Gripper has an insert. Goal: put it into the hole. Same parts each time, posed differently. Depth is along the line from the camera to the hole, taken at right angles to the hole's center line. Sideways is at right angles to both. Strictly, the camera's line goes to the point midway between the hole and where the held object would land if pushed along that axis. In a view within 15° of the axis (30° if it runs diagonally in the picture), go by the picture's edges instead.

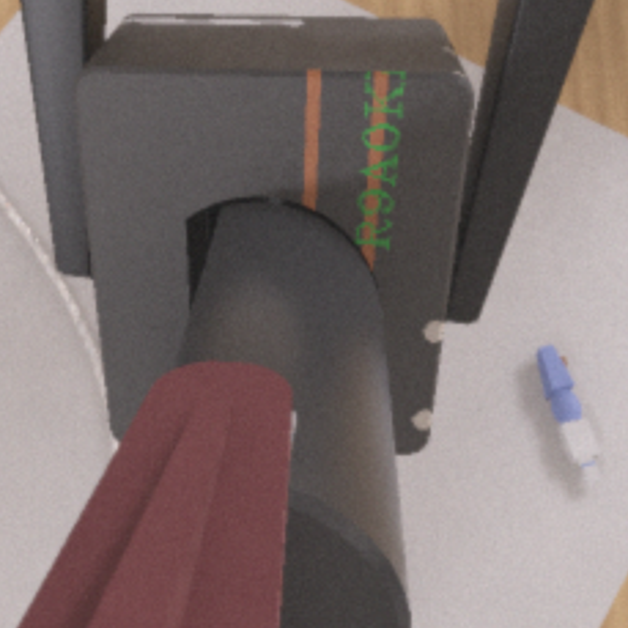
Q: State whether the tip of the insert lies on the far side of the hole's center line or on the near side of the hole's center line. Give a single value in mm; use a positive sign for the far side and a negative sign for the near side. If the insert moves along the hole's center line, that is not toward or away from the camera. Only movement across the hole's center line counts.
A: 0
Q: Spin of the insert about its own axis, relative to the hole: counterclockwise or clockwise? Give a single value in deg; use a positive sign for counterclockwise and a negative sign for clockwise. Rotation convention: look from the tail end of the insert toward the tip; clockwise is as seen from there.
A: -18
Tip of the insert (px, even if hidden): [259, 326]
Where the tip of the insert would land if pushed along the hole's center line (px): [260, 322]

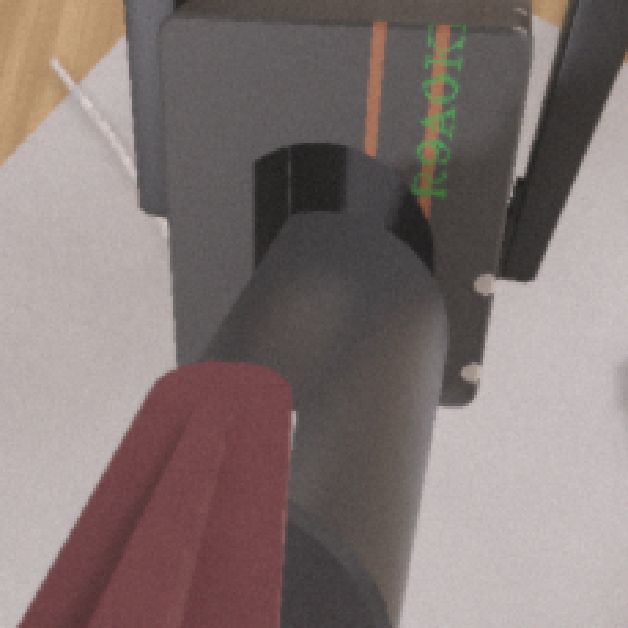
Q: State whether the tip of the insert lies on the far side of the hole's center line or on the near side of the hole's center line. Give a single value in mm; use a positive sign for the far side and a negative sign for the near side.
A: 3
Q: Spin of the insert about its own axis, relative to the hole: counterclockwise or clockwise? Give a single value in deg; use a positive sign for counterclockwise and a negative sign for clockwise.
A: -17
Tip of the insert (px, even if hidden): [325, 335]
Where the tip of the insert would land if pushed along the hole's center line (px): [339, 294]

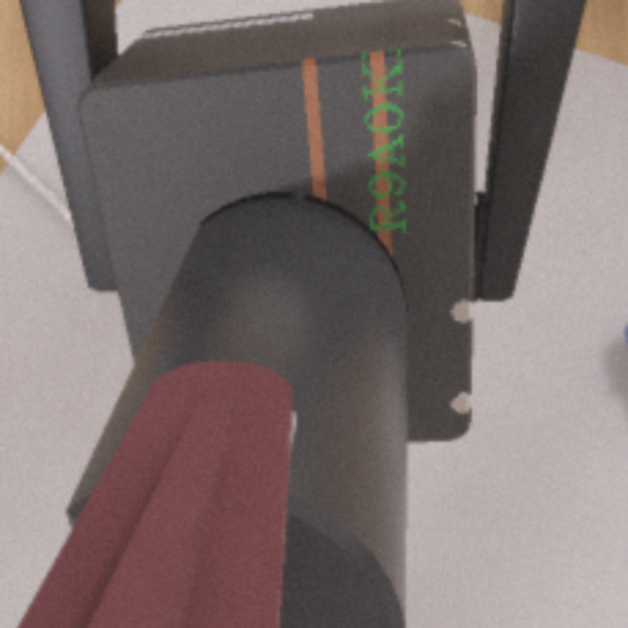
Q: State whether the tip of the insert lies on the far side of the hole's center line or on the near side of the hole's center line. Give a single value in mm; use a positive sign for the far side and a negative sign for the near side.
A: 0
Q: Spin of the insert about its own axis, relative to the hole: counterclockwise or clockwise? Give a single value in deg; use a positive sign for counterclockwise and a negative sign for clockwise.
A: 0
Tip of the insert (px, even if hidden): [283, 322]
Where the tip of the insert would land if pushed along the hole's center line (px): [284, 319]

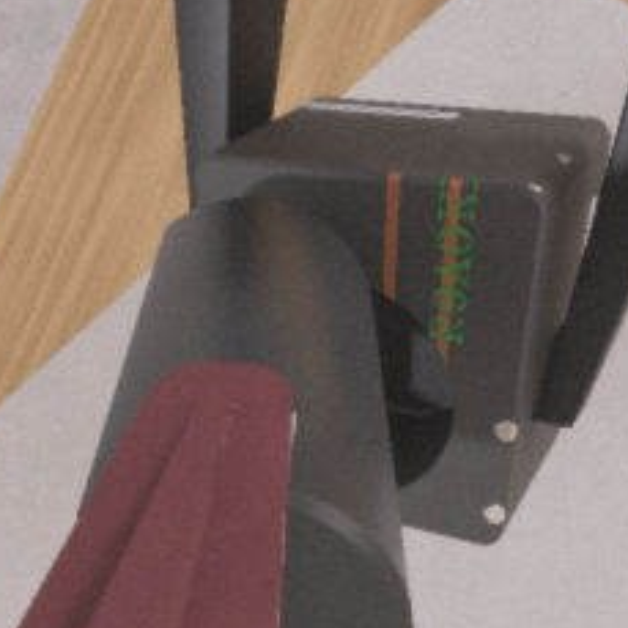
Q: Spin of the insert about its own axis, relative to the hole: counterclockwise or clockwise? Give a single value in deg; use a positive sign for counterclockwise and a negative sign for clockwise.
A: 2
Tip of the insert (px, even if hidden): [250, 321]
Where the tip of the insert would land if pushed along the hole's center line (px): [275, 301]

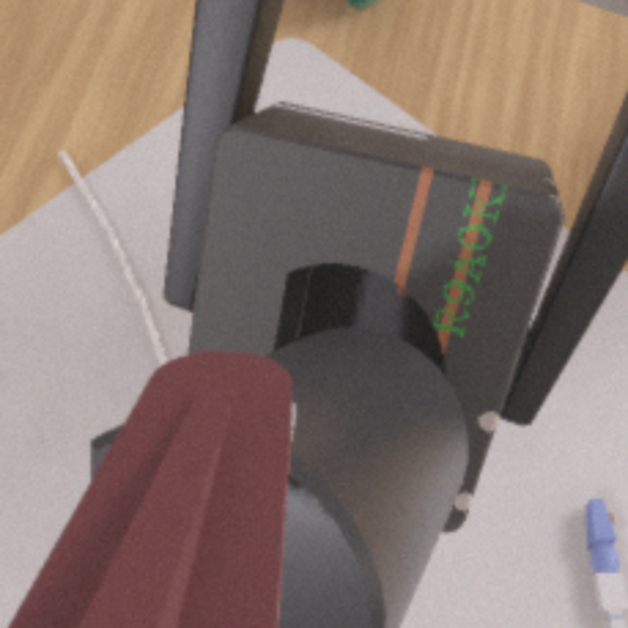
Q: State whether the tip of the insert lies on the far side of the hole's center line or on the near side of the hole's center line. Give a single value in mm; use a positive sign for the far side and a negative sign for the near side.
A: 6
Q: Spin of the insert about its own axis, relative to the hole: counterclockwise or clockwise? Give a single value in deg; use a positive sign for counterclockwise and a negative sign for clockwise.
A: 8
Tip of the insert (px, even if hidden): [351, 446]
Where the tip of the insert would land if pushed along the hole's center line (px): [359, 420]

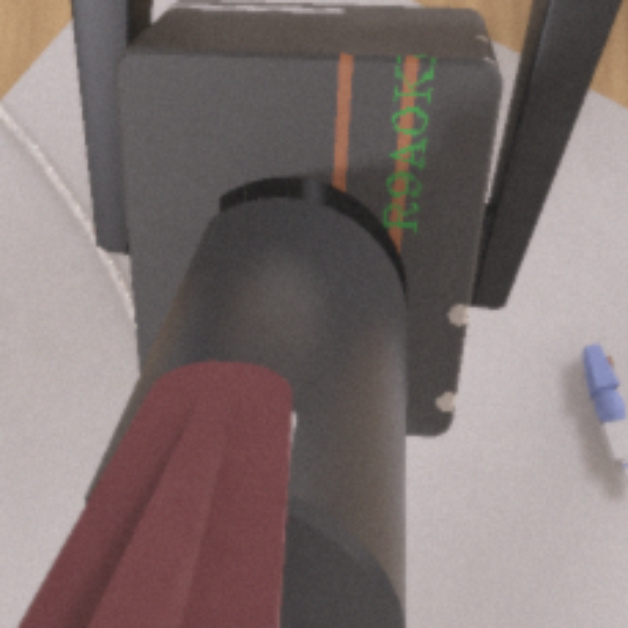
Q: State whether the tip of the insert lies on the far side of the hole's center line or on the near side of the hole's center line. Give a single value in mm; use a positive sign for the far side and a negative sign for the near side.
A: 0
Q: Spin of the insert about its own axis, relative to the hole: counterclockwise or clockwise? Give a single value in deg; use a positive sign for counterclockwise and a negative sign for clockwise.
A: 0
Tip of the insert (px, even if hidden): [283, 322]
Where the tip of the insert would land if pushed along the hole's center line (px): [288, 301]
